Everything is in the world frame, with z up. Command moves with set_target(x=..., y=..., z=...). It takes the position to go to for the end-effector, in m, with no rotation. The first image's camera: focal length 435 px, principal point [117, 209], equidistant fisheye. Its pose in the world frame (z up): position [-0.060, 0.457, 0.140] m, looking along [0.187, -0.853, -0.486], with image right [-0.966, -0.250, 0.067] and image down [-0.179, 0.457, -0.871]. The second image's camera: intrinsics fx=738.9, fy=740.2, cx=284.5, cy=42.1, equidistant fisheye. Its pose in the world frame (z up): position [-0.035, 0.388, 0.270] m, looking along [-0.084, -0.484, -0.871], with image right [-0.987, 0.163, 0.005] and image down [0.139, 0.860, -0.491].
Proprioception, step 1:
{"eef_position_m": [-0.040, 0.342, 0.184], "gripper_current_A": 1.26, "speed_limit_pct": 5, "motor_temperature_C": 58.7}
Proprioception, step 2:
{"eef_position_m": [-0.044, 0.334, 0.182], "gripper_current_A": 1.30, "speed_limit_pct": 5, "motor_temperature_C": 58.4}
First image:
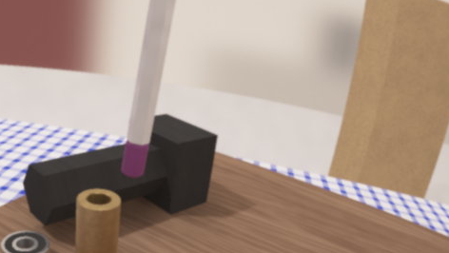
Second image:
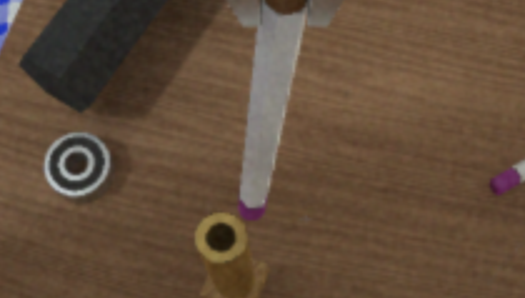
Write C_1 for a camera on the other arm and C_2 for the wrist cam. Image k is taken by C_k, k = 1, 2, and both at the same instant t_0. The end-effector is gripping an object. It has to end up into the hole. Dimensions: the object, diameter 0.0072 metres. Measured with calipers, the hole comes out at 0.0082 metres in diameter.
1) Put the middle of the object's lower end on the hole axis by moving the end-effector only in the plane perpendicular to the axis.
set_target(x=-0.035, y=0.338, z=0.182)

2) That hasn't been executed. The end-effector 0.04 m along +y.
set_target(x=-0.044, y=0.374, z=0.182)

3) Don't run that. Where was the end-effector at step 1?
[-0.040, 0.342, 0.184]
